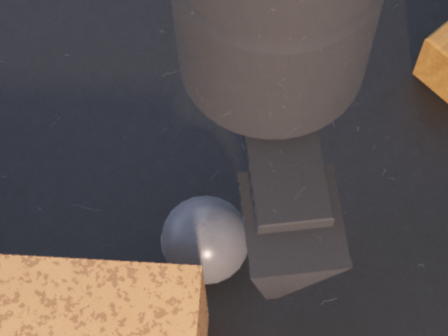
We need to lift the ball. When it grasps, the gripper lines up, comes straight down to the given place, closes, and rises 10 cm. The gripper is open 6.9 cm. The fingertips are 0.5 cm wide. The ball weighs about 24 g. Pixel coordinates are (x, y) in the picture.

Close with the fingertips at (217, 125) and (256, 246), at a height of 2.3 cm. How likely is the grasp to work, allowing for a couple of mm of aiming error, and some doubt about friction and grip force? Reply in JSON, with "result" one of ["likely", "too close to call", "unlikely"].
{"result": "unlikely"}
